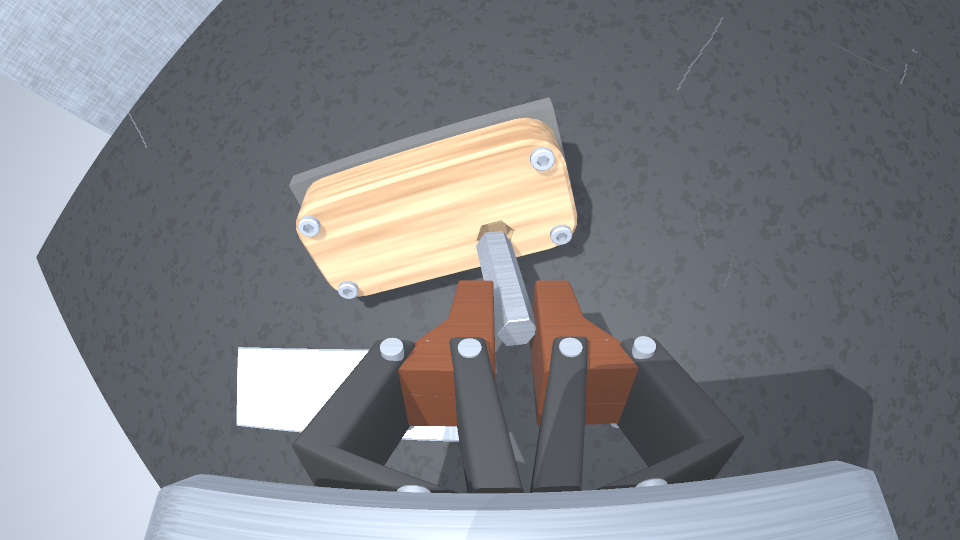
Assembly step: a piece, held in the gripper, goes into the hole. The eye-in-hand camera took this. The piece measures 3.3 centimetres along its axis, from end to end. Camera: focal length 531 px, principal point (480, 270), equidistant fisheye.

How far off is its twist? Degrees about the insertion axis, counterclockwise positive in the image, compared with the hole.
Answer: -16

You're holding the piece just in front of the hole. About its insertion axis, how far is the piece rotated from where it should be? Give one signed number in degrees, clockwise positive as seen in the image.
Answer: +16°

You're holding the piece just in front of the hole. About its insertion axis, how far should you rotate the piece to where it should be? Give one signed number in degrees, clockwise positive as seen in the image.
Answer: -16°

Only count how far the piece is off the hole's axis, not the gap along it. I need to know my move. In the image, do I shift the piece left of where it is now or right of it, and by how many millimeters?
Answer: Right of it, 1 mm

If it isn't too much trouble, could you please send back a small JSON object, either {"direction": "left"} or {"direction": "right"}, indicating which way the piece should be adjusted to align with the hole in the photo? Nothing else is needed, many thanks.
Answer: {"direction": "right"}

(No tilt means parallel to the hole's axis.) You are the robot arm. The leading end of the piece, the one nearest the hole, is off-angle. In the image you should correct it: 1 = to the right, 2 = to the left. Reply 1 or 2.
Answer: 1

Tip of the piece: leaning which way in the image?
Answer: Left

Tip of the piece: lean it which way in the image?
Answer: Right

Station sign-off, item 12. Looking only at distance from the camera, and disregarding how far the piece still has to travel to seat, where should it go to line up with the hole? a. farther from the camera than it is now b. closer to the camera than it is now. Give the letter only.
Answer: b
